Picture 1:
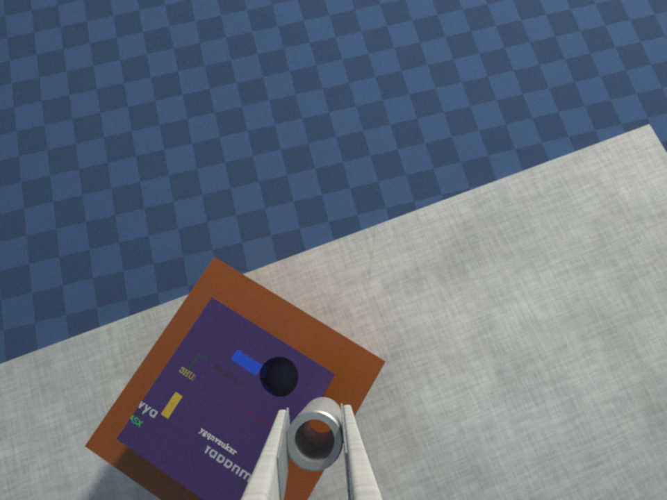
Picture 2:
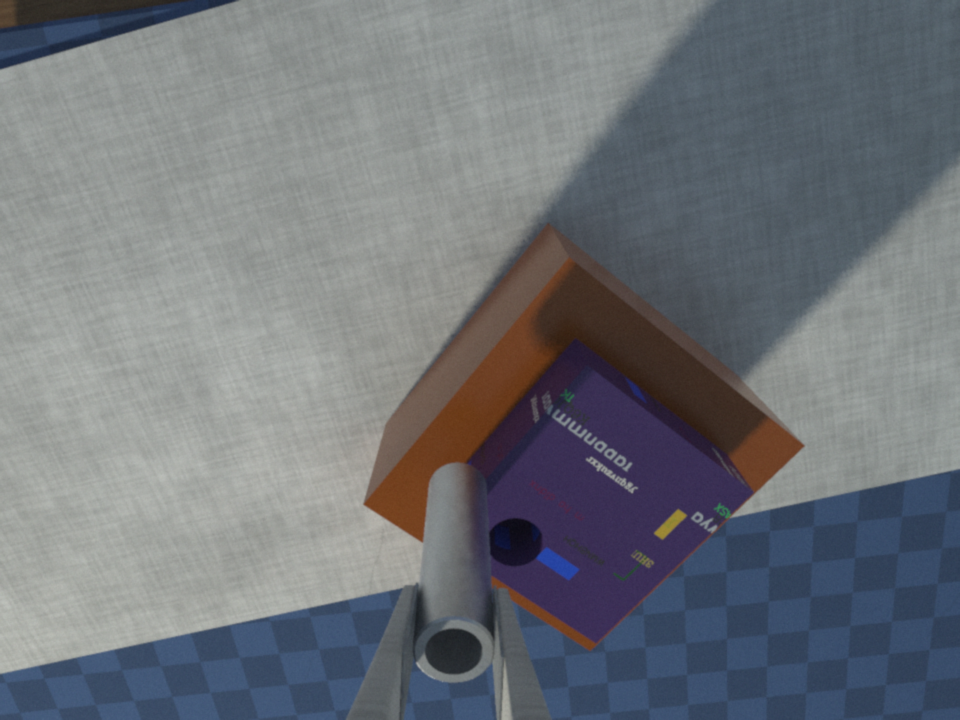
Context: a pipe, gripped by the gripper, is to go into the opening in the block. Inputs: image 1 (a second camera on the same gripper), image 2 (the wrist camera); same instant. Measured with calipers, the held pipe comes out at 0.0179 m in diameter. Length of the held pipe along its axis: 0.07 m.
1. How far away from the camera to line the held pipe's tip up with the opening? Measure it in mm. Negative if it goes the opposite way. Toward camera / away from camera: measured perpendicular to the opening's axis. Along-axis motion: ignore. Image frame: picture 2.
20.5
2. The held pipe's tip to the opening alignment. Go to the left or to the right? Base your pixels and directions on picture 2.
Right
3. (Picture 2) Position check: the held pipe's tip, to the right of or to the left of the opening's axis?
Left
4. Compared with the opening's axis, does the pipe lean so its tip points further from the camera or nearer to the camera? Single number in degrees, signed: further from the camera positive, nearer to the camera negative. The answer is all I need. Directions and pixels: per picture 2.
0.7
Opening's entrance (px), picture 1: [278, 376]
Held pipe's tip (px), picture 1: [322, 417]
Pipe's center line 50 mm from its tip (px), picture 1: [317, 432]
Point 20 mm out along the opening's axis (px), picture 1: [273, 377]
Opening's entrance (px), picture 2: [514, 542]
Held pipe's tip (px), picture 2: [457, 488]
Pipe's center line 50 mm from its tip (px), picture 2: [455, 593]
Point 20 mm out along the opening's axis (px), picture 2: [518, 582]
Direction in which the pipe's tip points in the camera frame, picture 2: [-0.02, -0.33, 0.94]
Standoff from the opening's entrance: 0.3 mm
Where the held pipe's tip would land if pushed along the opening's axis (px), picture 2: [457, 487]
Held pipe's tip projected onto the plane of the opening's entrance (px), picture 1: [322, 417]
